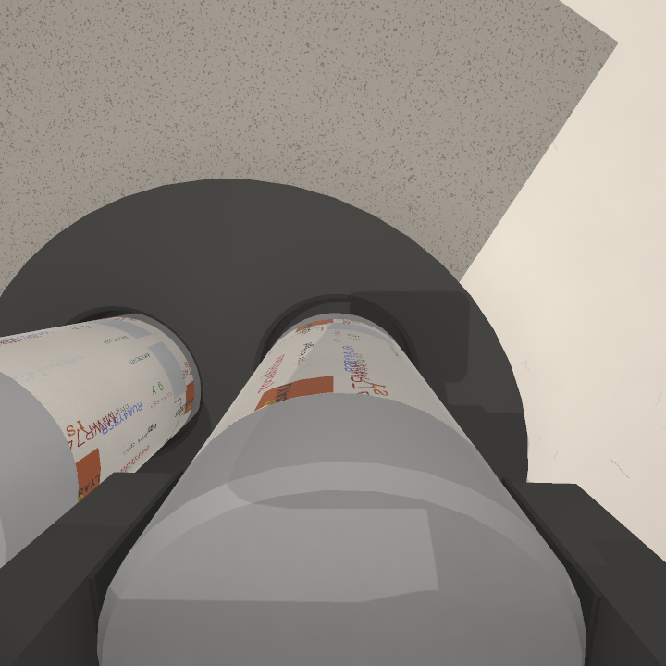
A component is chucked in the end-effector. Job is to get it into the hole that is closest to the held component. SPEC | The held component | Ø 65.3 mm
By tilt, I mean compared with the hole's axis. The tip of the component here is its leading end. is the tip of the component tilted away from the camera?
no

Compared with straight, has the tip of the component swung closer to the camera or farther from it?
closer

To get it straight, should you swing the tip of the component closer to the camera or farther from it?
farther

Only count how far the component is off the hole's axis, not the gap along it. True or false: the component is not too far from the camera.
False

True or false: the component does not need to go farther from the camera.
True

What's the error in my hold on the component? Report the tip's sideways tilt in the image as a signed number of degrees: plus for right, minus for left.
-2°

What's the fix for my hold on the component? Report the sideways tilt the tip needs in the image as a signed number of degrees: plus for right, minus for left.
2°

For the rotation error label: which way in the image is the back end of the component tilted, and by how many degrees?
Right, 2°
